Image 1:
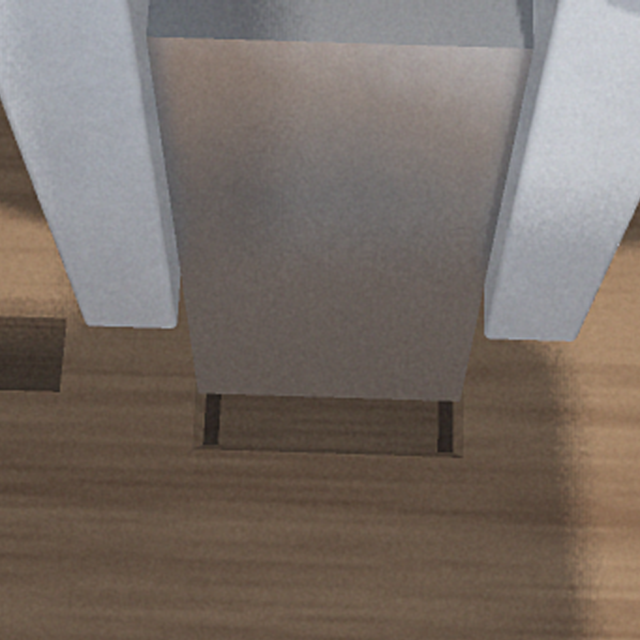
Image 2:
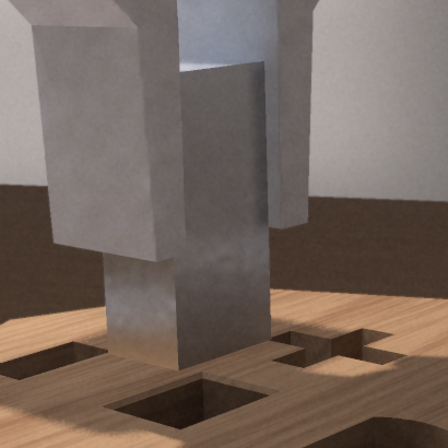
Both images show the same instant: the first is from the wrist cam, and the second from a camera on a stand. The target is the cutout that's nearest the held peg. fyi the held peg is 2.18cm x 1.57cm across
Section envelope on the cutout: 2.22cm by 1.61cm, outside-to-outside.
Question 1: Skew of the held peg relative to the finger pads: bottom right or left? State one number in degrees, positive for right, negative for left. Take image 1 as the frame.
0

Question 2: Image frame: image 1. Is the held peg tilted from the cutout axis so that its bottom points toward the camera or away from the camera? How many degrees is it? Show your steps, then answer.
If it were straight, the held peg would be seen about 30° from end-on
It's seen about 29° from end-on
Its rear end leans 30 - 29 = 1° toward the camera, so its bottom points away from the camera
Answer: 1° away
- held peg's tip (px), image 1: (331, 314)
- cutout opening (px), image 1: (330, 363)
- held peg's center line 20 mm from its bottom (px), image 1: (335, 178)
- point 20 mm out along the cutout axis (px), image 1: (334, 242)
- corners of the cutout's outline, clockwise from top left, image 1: (212, 281), (454, 289), (453, 448), (202, 440)
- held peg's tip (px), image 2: (190, 346)
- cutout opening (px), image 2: (192, 398)
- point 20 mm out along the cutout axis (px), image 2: (187, 279)
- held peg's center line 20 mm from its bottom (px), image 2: (185, 224)
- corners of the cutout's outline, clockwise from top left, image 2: (108, 406), (202, 373), (274, 391), (180, 427)
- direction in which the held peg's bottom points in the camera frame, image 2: [0.04, 0.97, 0.25]
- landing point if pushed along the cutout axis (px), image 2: (192, 398)
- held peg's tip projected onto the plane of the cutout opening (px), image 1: (330, 363)

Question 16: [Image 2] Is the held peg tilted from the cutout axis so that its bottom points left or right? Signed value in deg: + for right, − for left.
0

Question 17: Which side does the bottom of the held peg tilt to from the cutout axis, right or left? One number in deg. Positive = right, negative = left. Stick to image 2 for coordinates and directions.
0
